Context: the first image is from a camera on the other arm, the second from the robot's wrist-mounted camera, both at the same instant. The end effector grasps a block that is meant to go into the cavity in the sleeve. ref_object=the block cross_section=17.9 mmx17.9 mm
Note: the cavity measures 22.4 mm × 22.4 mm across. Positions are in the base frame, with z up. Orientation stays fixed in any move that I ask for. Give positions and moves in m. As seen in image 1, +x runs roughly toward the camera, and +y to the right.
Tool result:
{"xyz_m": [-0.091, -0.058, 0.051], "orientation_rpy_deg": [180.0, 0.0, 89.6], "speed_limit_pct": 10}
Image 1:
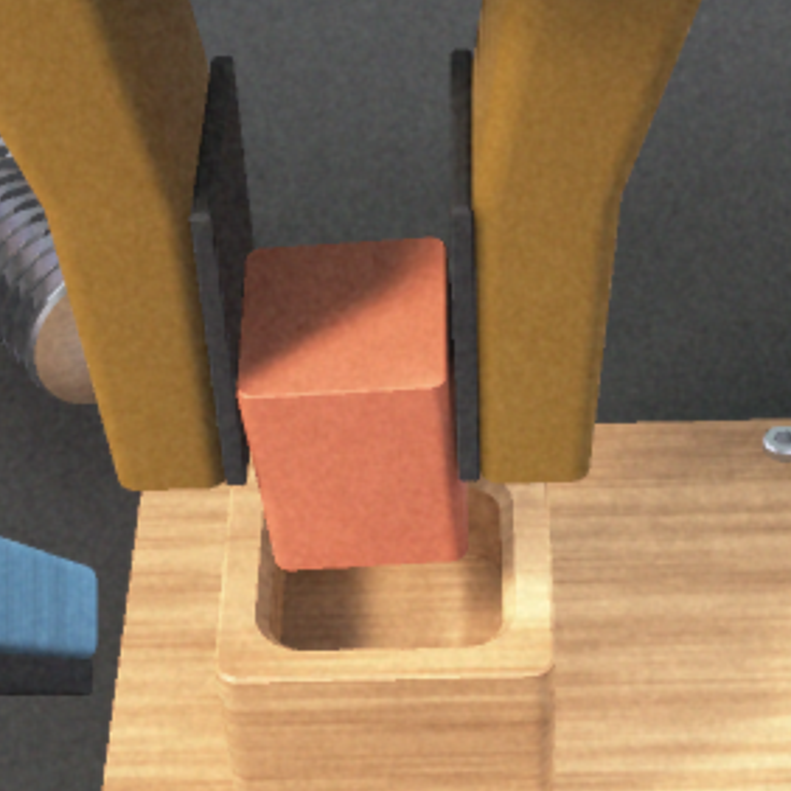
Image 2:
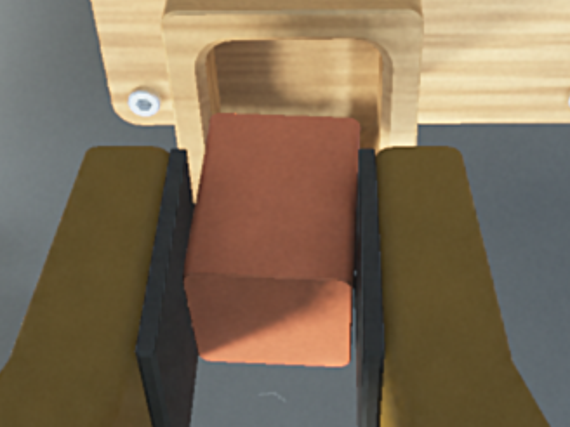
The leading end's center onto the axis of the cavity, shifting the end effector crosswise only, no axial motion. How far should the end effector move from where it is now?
[0.000, 0.001, 0.000]
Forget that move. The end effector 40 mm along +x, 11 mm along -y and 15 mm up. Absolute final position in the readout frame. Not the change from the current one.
[-0.051, -0.069, 0.066]
